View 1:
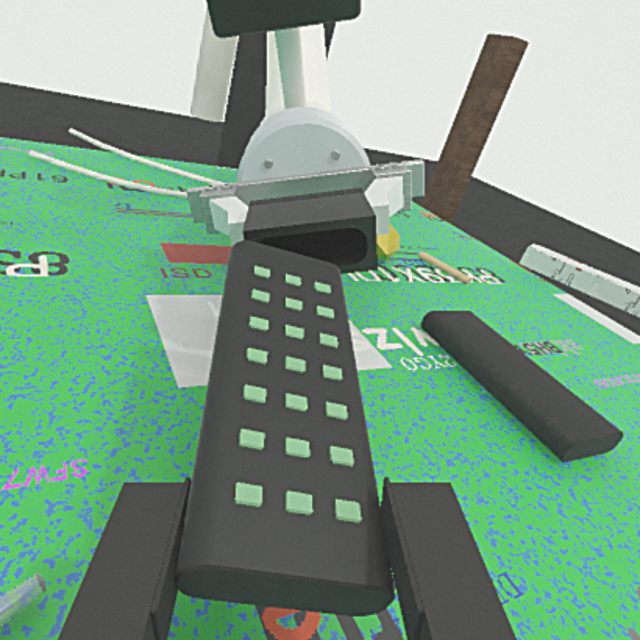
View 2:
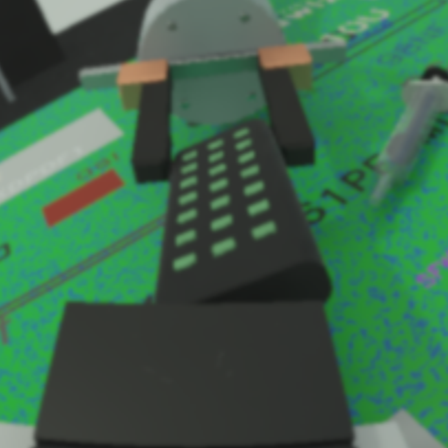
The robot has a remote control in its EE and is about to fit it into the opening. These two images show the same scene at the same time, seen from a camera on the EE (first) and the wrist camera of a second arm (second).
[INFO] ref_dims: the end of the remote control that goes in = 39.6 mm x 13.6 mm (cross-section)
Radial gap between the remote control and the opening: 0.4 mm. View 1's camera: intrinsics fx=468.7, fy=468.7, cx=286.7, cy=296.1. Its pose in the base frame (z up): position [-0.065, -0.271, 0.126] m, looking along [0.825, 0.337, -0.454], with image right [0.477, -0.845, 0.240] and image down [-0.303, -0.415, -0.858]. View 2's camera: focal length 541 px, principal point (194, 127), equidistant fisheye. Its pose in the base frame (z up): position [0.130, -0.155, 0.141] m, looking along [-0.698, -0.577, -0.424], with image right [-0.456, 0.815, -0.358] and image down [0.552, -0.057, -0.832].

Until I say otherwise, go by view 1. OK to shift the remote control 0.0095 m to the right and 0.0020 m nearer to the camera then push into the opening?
No. Tilt the remote control's tail end 10° nearer to the camera, pivoting on its tip. Turn it 25° anticlockwise, as seen from its tail end. Then make that move, and push it straight in.

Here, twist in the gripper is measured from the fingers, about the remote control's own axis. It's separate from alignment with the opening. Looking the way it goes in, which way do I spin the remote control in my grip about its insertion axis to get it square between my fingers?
Counterclockwise

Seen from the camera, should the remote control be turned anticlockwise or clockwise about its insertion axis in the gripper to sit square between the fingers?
Anticlockwise

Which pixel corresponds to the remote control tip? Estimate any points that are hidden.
(285, 267)

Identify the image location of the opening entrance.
(311, 251)

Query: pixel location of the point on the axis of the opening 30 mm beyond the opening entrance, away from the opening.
(315, 288)

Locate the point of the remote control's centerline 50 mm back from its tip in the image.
(286, 374)

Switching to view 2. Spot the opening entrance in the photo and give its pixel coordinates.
(194, 340)

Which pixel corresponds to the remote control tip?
(240, 313)

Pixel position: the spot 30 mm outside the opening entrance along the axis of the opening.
(194, 244)

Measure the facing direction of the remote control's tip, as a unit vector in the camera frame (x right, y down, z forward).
[-0.01, 0.29, -0.96]

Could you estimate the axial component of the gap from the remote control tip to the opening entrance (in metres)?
0.0086 m

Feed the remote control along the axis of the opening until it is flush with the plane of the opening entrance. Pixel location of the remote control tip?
(243, 344)

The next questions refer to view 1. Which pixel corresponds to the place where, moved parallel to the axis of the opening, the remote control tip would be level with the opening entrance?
(285, 257)

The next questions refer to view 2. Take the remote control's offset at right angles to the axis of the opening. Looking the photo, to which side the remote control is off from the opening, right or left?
Right

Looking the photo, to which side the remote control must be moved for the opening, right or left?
Left
